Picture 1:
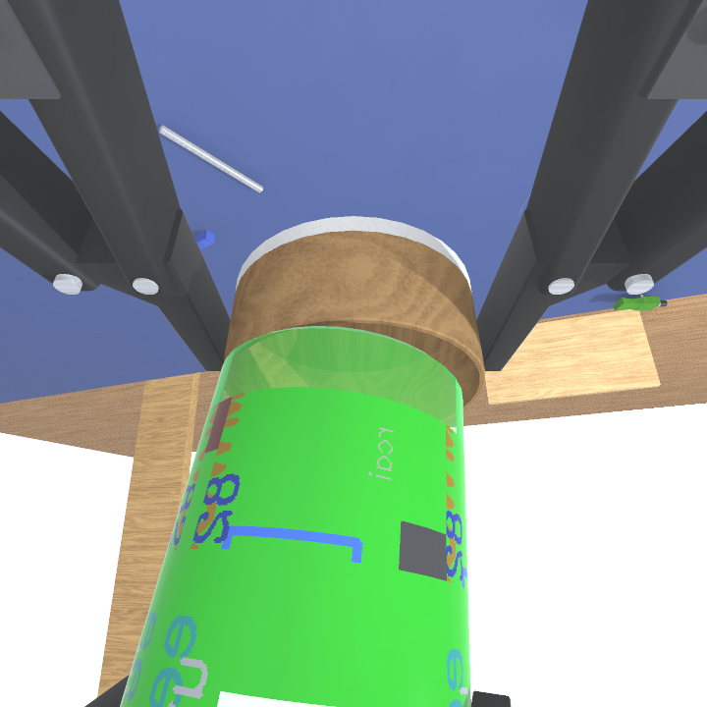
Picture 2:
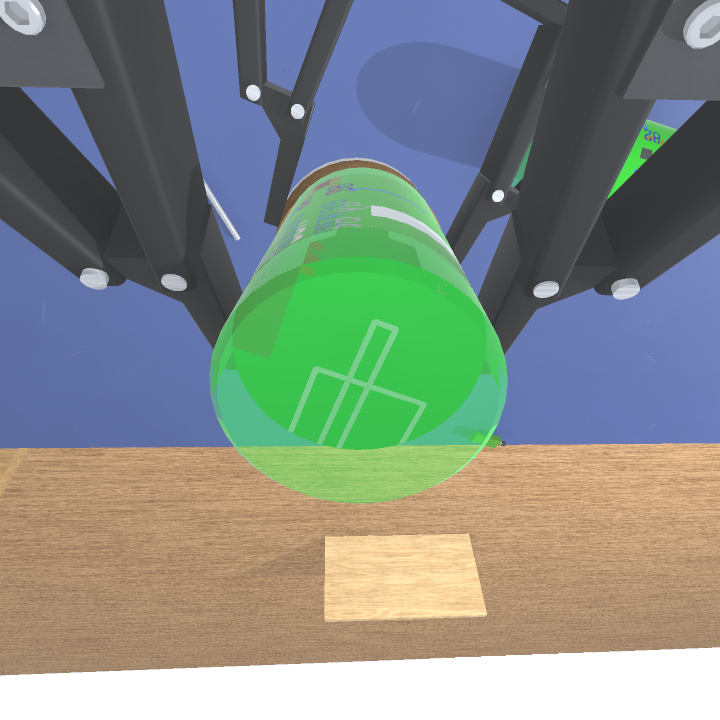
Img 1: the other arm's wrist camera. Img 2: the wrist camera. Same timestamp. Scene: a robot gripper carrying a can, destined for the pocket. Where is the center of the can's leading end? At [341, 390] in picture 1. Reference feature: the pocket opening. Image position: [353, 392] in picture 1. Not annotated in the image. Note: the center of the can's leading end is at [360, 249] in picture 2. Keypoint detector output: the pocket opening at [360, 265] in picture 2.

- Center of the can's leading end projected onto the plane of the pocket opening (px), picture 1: [342, 379]
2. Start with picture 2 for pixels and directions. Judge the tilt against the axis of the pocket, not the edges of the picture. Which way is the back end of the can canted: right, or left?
It's canted left.
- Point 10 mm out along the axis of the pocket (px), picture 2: [362, 276]
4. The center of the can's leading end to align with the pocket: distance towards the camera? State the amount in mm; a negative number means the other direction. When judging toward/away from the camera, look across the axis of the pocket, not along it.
-8.1
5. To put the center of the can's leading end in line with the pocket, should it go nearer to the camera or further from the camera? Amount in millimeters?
Further, 8.1 mm
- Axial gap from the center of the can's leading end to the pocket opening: 3.1 mm
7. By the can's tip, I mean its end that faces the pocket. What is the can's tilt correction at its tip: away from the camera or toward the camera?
The tip needs 4.6° toward the camera.
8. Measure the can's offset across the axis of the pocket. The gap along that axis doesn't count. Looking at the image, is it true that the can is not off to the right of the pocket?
No
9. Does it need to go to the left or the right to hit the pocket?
left
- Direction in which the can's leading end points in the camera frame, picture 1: [0.10, -0.84, 0.53]
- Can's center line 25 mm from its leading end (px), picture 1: [328, 489]
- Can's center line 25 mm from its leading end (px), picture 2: [360, 271]
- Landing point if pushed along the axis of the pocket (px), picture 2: [360, 246]
